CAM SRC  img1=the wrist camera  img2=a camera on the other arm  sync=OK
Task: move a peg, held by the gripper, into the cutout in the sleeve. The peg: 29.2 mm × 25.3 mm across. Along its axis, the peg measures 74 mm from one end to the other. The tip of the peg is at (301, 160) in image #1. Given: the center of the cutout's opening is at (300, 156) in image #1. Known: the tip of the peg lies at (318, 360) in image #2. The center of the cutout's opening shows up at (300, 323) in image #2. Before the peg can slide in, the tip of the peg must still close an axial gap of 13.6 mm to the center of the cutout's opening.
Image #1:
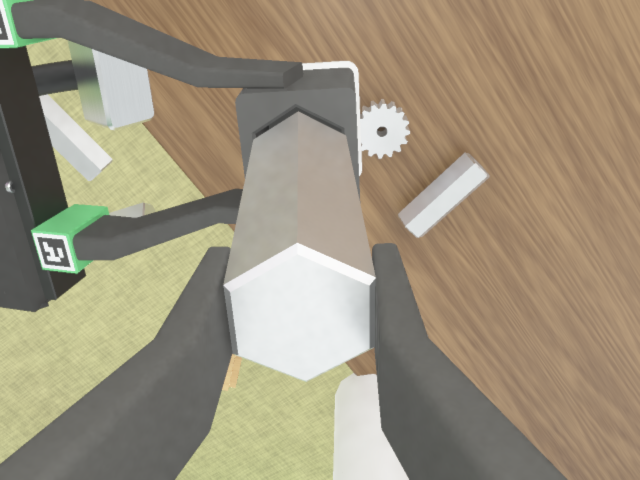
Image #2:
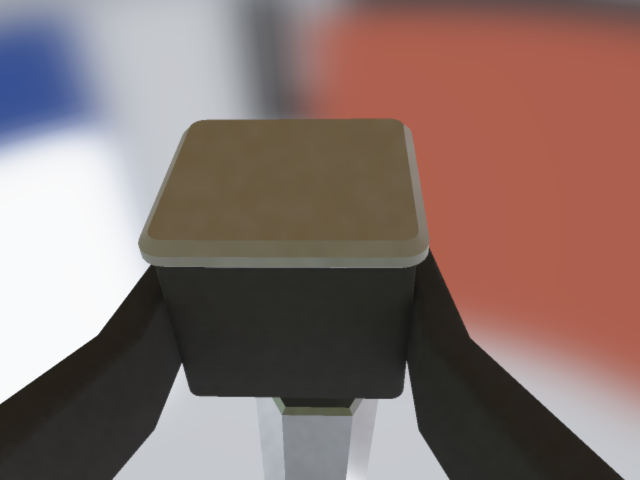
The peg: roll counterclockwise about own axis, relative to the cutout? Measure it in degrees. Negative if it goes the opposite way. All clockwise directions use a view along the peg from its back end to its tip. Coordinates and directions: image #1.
-2
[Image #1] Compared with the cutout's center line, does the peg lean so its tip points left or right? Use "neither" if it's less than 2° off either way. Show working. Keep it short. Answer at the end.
Tip at (301, 160)
50 mm back along its center line: (301, 249)
If it were straight, that would be at (285, 241)
The difference has a component of 17.4 px right
At about 4.87 px/mm, that's 17.4 / 4.87 = 3.6 mm
Its back end leans asin(3.6 / 50) = 4° that way, so its tip points left
So: Left
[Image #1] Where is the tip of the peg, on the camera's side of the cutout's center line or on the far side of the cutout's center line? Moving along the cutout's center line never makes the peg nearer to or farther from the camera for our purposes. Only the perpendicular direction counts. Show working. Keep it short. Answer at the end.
Image #1: tip at (301, 160), cutout at (300, 156)
Image #2: tip at (318, 360), cutout at (300, 323)
Let g be the gap along the axis, d the offset away from image #1's camera, and s the offset to the right in image #1
s ≈ 0.6 mm
In image #1 it looks 1.2 mm out along the axis: 0.32 g + 0.95 d = 1.2
In image #2 it looks 8.3 mm out along the axis: 0.67 g + 0.11 d - 0.74 s = 8.3
Solving: g = 13.6 mm, d = -3.3 mm
So: Camera's side
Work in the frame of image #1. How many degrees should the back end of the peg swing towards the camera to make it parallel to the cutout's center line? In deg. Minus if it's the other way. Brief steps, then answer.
If it were straight, the peg would be seen about 19° from end-on
It's seen about 21° from end-on
Its back end leans 21 - 19 = 2° away from the camera, so its tip points towards the camera
So: 2
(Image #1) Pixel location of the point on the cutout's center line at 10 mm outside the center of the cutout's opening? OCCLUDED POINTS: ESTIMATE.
(297, 167)
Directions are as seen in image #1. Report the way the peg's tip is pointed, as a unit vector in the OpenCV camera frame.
[-0.03, -0.47, 0.88]
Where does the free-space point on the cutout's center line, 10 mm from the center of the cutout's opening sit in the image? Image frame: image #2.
(302, 354)
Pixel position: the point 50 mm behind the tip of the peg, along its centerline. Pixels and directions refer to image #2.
(315, 465)
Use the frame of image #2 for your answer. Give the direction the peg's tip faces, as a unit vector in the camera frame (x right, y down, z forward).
[0.02, -0.73, -0.68]
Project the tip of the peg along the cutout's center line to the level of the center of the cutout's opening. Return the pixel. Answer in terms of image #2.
(316, 318)
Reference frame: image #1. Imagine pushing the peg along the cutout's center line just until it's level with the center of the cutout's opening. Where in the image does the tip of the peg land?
(303, 146)
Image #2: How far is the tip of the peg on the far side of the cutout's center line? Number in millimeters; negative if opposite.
1.1
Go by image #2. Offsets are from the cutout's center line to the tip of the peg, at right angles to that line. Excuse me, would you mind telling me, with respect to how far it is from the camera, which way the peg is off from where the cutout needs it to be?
Too far from the camera
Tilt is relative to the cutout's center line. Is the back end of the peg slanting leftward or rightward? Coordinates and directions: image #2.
It slants leftward.
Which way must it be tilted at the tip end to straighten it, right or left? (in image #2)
left
